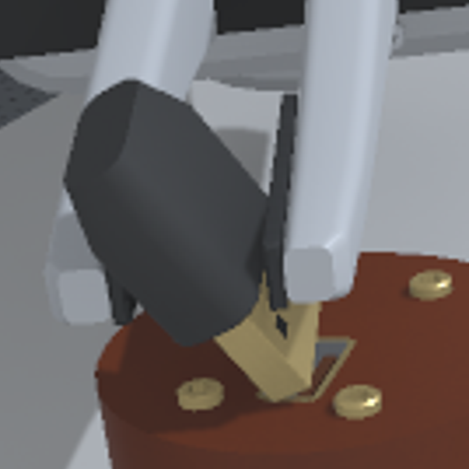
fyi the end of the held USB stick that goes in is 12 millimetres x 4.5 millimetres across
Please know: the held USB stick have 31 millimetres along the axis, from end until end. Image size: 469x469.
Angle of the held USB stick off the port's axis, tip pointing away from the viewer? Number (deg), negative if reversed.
14
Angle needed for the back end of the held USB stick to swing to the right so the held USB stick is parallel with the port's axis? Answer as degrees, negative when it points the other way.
28
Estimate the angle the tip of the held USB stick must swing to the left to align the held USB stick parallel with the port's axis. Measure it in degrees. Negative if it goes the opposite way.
28
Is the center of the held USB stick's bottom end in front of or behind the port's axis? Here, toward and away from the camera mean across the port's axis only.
in front
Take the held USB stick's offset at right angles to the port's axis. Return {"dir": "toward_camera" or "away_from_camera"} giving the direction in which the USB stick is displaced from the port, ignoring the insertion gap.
{"dir": "toward_camera"}
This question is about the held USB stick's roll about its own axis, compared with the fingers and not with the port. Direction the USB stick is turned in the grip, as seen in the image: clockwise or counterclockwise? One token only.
clockwise
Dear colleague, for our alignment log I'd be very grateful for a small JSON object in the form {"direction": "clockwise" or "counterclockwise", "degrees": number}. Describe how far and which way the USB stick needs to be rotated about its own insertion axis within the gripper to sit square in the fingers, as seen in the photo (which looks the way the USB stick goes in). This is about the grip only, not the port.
{"direction": "counterclockwise", "degrees": 6}
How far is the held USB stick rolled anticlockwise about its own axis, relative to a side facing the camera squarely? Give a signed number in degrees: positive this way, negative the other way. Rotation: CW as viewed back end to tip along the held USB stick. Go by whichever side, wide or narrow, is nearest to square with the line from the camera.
-32
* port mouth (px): (307, 368)
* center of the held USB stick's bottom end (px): (298, 352)
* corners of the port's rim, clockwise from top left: (302, 340), (350, 341), (312, 398), (262, 396)
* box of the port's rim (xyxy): [262, 340, 350, 398]
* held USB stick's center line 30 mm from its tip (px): (107, 139)
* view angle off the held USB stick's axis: 56°
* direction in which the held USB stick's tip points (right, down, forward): [0.59, 0.56, 0.58]
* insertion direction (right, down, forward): [0.14, 0.85, 0.51]
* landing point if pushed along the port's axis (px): (301, 378)
